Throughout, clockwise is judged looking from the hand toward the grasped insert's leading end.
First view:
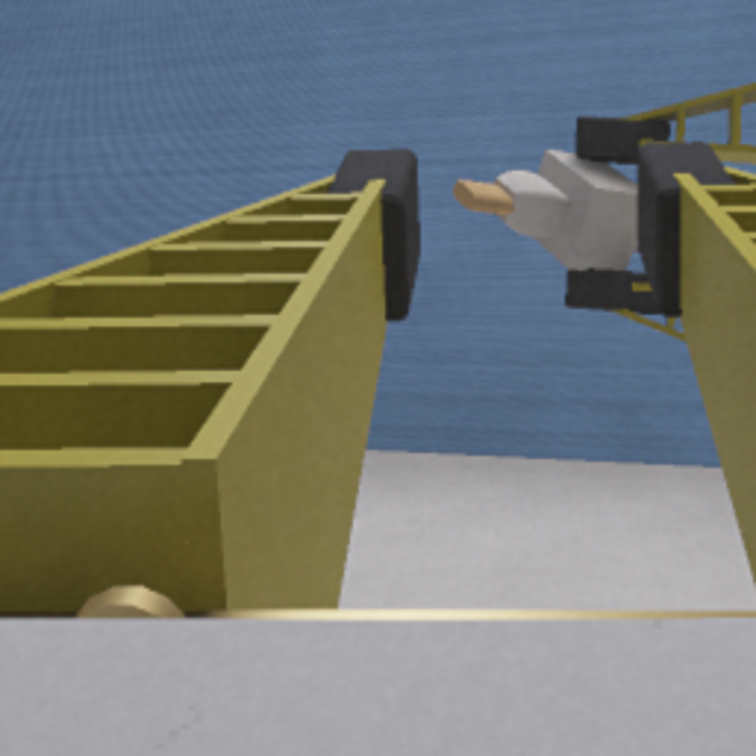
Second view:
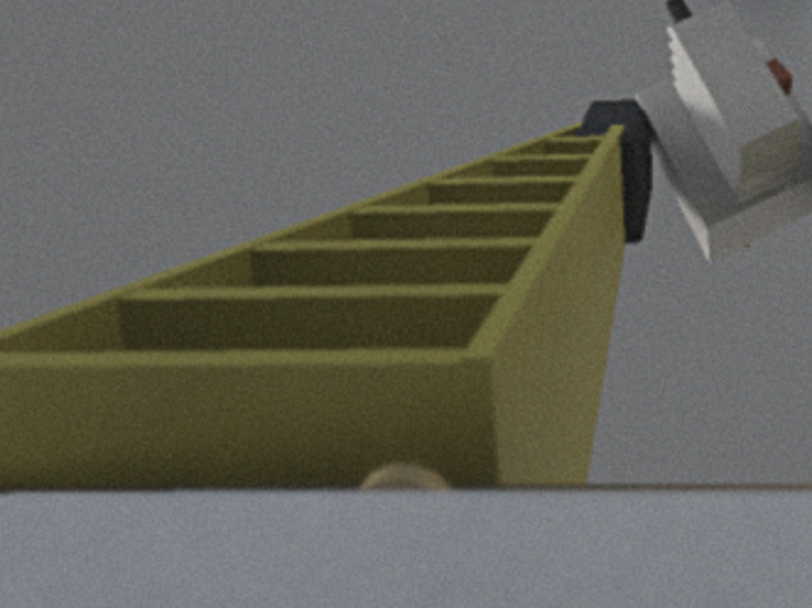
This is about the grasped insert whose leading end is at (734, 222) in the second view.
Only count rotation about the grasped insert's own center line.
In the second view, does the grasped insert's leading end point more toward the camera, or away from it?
away

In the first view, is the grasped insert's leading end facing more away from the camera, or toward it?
toward

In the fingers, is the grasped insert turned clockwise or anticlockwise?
anticlockwise
